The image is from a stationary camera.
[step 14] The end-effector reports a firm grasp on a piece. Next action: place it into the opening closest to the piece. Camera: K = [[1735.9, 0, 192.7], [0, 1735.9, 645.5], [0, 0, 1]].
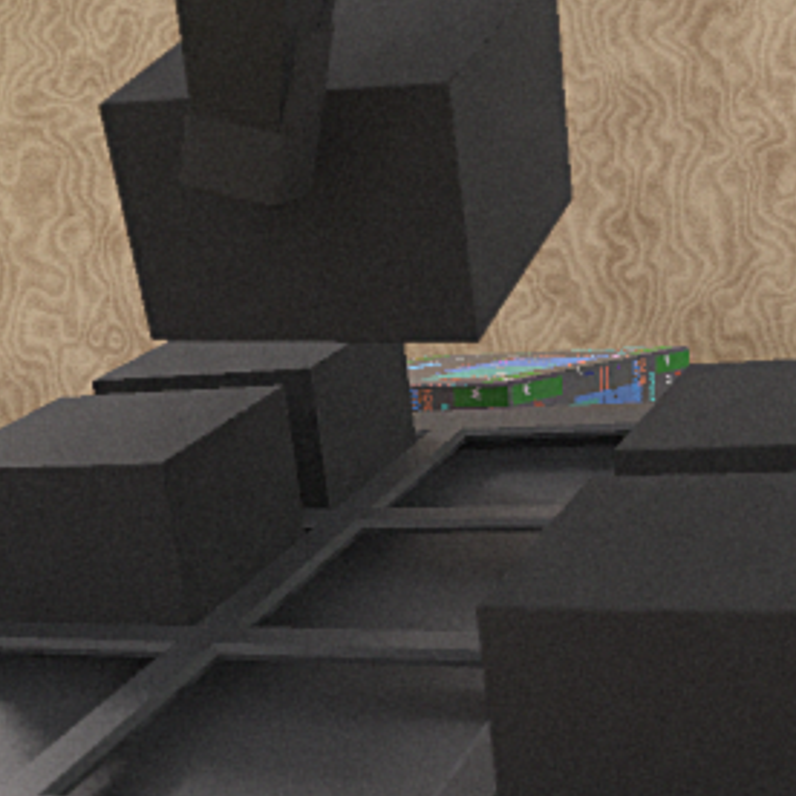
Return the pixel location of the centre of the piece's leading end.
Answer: (367, 269)

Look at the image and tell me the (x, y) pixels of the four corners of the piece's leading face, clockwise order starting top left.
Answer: (278, 208), (573, 200), (478, 344), (151, 341)

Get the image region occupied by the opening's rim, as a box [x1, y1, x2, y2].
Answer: [245, 519, 633, 629]

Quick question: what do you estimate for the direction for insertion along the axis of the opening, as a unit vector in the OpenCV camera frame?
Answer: [0.16, 0.92, 0.35]

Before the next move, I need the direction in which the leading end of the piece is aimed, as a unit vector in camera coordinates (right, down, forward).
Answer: [0.19, 0.82, 0.54]

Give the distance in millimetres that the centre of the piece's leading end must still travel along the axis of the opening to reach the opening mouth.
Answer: 44 mm

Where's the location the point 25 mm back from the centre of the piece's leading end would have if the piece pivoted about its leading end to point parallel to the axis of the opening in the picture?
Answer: (339, 48)

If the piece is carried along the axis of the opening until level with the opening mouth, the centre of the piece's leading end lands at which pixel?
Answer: (411, 613)

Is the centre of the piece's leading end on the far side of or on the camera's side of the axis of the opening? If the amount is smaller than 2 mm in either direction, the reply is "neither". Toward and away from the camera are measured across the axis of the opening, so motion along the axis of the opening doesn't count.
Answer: camera's side

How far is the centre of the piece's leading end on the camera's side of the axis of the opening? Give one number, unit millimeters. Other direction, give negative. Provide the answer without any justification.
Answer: +15

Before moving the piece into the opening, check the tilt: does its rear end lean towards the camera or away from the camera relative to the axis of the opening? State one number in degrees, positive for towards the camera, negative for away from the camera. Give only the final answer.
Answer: +13

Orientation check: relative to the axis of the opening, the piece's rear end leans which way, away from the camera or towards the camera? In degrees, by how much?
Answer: towards, 13°

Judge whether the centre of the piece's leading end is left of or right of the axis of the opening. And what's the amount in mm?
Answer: left, 5 mm

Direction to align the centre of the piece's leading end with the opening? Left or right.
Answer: right

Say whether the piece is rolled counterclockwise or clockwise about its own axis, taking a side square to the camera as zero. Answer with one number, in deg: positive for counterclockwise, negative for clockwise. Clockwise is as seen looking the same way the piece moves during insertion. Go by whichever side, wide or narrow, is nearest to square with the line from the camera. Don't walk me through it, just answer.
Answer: -23

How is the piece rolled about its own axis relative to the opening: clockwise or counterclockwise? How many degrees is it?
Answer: 0°
